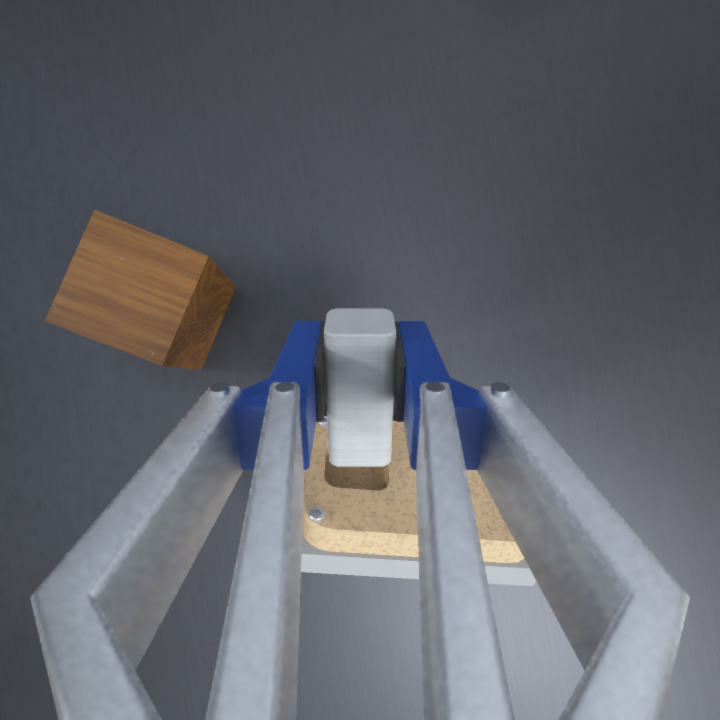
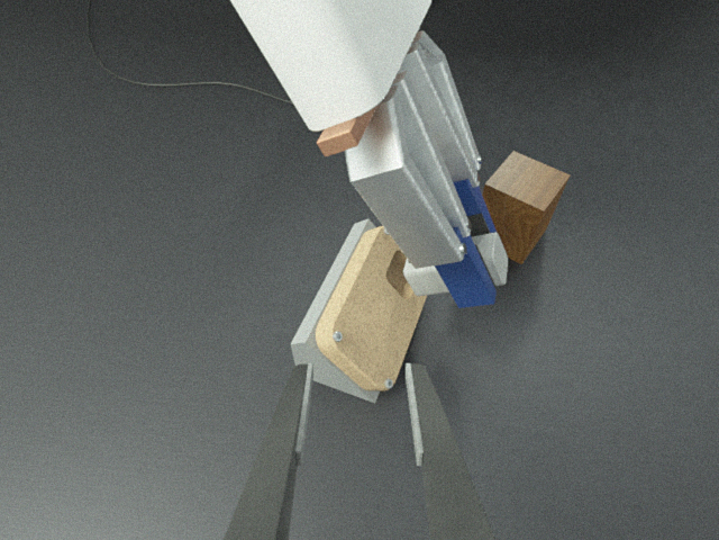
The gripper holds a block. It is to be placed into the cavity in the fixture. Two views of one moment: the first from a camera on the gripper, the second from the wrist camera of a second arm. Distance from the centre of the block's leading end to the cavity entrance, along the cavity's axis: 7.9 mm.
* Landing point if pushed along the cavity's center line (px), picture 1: (357, 462)
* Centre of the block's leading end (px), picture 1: (360, 447)
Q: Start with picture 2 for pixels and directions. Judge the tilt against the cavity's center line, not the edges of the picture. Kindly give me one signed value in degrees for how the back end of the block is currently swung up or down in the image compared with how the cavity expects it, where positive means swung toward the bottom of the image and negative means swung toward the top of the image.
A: +3°
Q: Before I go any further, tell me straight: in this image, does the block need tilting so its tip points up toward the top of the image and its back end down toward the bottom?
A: No
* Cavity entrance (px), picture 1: (357, 462)
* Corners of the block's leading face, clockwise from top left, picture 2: (410, 247), (424, 272), (417, 298), (402, 273)
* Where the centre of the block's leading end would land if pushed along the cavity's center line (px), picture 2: (402, 275)
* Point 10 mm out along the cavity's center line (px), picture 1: (360, 443)
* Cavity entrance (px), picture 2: (402, 275)
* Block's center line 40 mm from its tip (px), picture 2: (485, 260)
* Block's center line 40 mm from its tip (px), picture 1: (360, 344)
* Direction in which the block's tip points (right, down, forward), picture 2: [-0.85, 0.15, 0.51]
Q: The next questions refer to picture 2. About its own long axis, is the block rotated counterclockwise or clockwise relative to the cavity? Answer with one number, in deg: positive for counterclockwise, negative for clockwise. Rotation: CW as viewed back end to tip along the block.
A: -1
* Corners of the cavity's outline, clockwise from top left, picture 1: (327, 435), (386, 441), (390, 491), (323, 486)
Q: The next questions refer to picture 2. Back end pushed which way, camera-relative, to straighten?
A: Toward the camera.
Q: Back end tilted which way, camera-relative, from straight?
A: Away from the camera.
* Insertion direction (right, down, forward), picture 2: [-0.70, 0.18, 0.69]
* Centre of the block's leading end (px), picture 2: (413, 272)
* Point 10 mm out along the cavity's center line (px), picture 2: (416, 271)
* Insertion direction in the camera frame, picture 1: [-0.13, 0.78, 0.62]
